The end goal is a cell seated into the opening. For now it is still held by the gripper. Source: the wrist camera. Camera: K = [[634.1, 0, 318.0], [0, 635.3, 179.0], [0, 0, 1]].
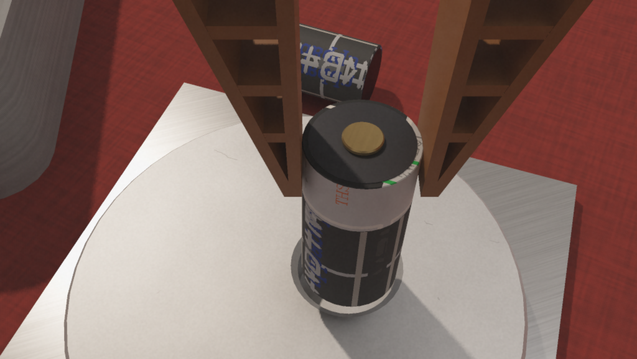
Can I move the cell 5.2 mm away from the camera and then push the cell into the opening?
Not yet. Swing the cell's top 2° towards the camera, pivoting on its tip. Then make that move, and push it straight in.
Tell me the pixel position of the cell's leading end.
(349, 264)
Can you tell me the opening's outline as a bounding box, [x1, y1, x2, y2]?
[297, 223, 395, 310]
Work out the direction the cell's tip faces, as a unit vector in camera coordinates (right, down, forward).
[-0.02, 0.63, 0.77]
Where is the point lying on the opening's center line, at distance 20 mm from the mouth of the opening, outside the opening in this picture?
(350, 227)
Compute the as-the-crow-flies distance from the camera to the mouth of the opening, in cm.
18.6 cm
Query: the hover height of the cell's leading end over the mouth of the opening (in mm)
9.3 mm
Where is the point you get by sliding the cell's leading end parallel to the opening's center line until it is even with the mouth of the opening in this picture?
(347, 281)
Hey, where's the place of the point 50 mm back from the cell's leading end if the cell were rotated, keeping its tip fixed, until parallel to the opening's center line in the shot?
(360, 147)
